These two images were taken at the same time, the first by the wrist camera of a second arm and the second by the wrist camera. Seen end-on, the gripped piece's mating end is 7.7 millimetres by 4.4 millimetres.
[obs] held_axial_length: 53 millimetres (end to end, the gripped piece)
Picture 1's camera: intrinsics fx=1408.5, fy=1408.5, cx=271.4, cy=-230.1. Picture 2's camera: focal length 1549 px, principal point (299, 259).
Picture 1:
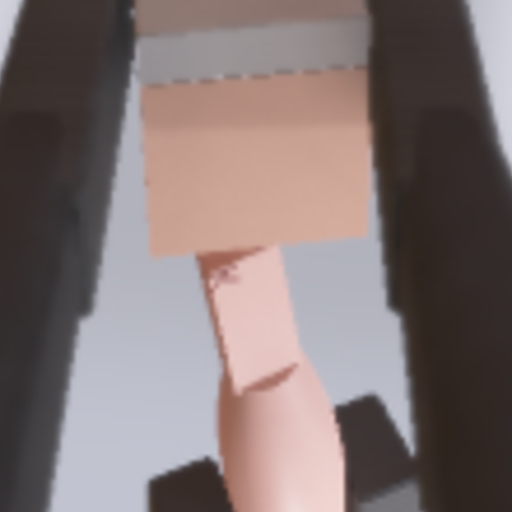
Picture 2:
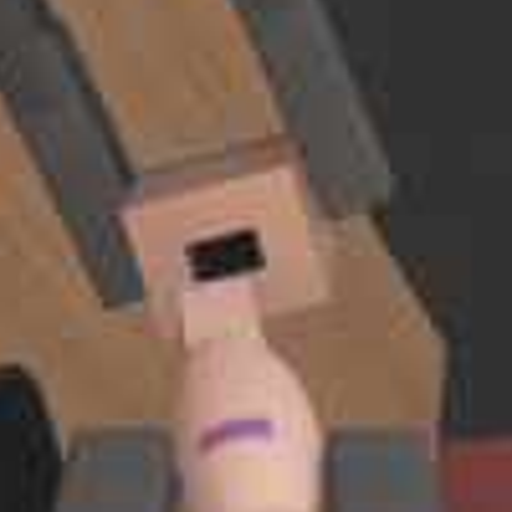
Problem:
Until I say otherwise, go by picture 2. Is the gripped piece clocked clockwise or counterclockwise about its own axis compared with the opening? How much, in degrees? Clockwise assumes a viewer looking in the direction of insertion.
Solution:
16° clockwise

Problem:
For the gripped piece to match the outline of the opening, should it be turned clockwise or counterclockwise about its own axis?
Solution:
Counterclockwise

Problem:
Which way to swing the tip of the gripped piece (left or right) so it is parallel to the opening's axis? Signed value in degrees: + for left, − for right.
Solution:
-9

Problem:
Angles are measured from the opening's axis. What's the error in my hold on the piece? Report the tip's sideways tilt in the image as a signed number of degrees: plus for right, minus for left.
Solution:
-9°

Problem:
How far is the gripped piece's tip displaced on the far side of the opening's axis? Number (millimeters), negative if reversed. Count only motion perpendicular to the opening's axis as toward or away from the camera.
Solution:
2

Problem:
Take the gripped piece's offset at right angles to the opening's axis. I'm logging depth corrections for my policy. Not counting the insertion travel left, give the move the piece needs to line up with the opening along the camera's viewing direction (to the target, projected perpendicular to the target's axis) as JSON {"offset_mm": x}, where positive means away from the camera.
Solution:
{"offset_mm": -2}

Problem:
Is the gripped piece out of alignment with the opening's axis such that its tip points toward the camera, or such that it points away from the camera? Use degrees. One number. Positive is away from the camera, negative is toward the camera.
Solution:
-1
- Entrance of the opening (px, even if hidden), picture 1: (249, 186)
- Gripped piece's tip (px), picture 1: (235, 244)
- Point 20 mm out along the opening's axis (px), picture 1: (253, 340)
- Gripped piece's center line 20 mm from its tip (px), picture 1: (263, 372)
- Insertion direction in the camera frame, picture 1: [-0.01, -0.92, -0.40]
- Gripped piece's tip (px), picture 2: (212, 299)
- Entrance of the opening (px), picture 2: (225, 256)
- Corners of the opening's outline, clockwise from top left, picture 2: (184, 245), (254, 226), (266, 267), (197, 285)
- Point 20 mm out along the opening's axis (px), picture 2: (211, 314)
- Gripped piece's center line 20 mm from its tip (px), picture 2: (228, 374)
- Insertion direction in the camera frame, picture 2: [0.03, -0.30, 0.95]
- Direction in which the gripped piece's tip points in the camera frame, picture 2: [-0.13, -0.35, 0.93]
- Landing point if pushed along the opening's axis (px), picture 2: (218, 274)
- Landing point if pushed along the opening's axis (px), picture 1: (233, 175)
